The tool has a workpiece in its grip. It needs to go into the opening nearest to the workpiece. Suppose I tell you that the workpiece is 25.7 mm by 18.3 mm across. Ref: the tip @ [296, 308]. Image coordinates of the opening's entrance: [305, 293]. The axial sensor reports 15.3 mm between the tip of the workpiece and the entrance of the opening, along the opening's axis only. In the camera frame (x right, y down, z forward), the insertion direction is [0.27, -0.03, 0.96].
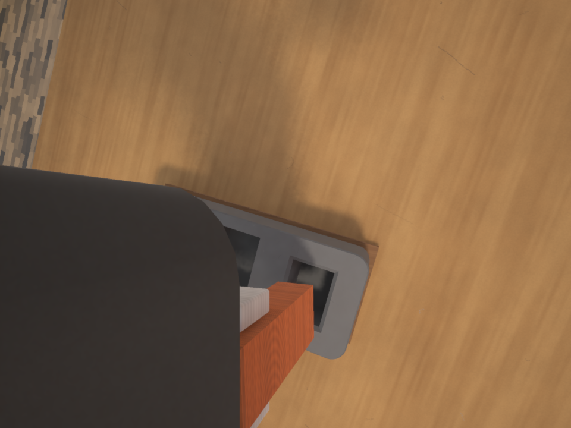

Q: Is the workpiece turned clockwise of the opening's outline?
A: No.
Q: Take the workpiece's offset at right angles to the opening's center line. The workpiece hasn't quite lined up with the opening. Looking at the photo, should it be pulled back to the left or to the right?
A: It should be pulled back to the right.
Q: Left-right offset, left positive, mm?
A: 1.2 mm
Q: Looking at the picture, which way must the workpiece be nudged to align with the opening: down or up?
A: Up
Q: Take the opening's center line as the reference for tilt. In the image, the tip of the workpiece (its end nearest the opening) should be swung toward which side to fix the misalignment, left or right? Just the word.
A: left
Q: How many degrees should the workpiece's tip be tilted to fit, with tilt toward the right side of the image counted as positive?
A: -7°
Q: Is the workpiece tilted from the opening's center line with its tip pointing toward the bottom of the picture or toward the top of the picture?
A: up
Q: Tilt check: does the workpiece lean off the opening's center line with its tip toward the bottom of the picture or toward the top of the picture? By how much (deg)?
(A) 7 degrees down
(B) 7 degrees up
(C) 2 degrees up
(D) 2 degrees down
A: C
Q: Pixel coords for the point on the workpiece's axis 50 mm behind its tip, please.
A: [242, 360]
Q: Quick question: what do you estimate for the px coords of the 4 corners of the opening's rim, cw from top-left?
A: [292, 259], [334, 273], [318, 328], [278, 312]
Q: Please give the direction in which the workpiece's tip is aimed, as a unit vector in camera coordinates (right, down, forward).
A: [0.40, -0.07, 0.92]
